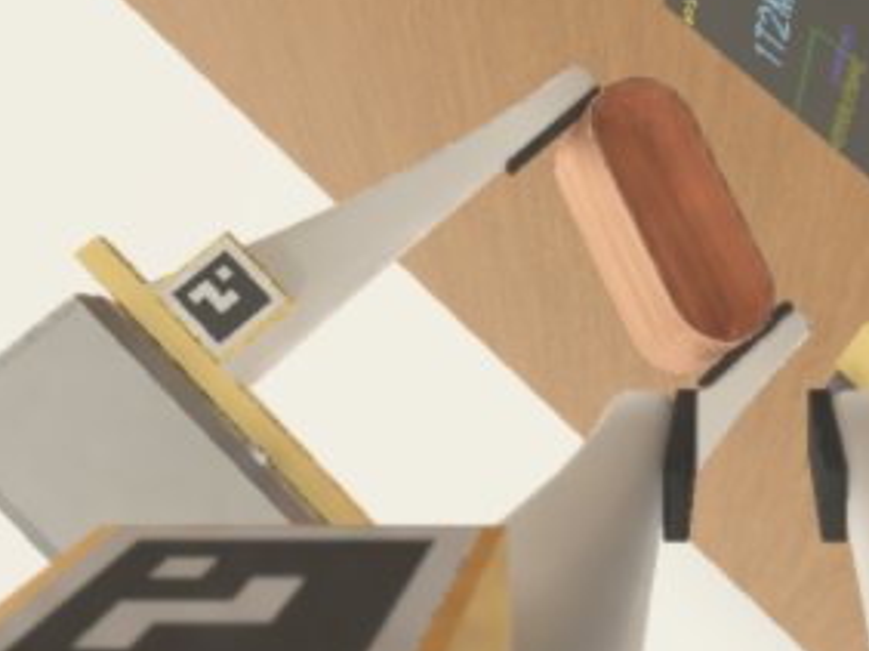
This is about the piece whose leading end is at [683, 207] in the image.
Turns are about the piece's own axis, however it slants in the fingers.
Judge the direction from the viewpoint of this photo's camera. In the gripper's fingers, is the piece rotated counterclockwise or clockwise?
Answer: Clockwise
